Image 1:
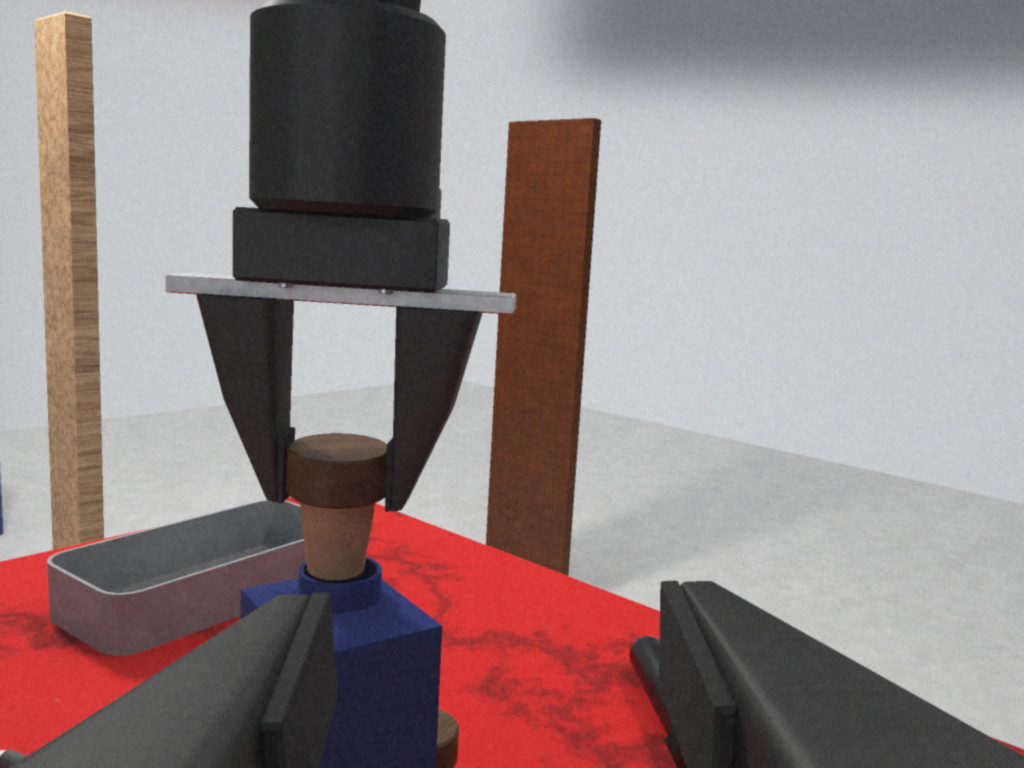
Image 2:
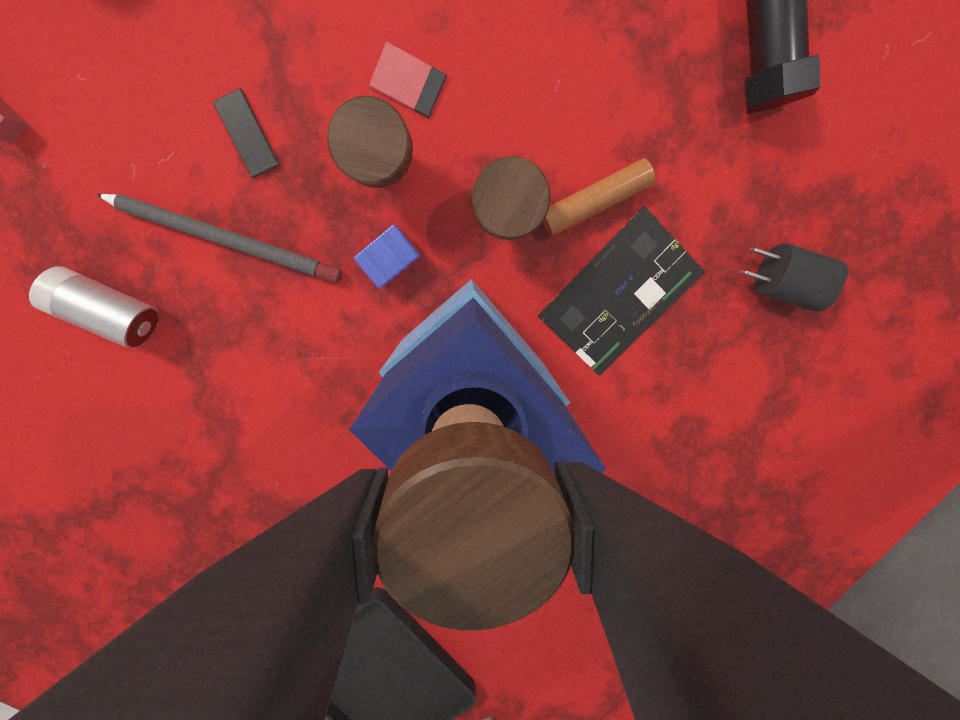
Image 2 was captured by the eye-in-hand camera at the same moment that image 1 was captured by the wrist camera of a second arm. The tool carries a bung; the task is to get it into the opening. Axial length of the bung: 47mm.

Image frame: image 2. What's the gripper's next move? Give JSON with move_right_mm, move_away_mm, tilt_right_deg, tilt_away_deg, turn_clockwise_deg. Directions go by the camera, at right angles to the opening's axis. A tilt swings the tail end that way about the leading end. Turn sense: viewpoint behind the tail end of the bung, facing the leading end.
{"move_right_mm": 1.5, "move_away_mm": -1.2, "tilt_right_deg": -1, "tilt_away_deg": -2, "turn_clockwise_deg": 0}
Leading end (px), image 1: (335, 568)
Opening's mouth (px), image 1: (340, 568)
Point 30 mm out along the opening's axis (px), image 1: (342, 490)
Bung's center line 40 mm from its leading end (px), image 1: (339, 464)
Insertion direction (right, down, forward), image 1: [-0.06, 0.98, 0.17]
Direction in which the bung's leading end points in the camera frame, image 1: [-0.07, 0.97, 0.21]
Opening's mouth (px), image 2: (473, 433)
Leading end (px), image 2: (468, 438)
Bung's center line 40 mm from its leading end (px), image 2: (473, 529)
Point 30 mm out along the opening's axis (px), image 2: (476, 488)
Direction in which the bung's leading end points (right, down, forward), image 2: [-0.05, -0.27, 0.96]
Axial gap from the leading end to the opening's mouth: 0.6 mm
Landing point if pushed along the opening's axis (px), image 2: (468, 438)
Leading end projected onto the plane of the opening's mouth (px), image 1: (335, 569)
